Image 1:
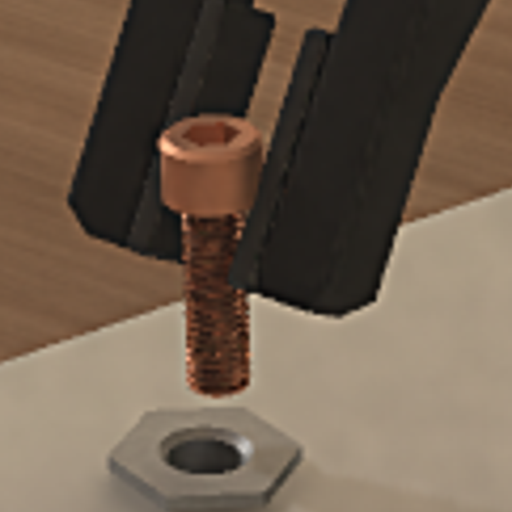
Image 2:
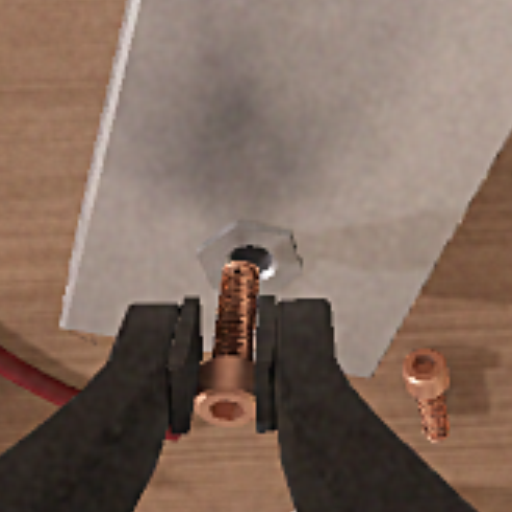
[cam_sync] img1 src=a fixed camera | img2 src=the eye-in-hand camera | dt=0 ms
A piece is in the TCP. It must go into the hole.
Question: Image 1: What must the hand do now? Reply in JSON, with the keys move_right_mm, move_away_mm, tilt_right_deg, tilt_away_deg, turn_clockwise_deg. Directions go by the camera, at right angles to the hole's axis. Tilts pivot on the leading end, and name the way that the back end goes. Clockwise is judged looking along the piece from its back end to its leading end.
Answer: {"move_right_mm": -0.9, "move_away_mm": -3.1, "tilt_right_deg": 3, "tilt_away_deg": -1, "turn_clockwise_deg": 0}
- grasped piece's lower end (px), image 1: (219, 383)
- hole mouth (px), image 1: (205, 450)
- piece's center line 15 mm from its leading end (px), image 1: (213, 206)
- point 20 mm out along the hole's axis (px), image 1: (212, 215)
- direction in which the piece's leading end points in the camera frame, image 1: [0.01, 0.95, 0.32]
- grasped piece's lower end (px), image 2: (241, 272)
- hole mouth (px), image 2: (250, 264)
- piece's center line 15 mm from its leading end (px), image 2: (231, 367)
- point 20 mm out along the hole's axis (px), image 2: (248, 387)
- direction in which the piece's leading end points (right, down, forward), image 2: [0.02, -0.72, 0.69]
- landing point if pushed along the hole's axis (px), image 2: (241, 248)
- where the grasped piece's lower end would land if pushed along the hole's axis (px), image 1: (217, 430)
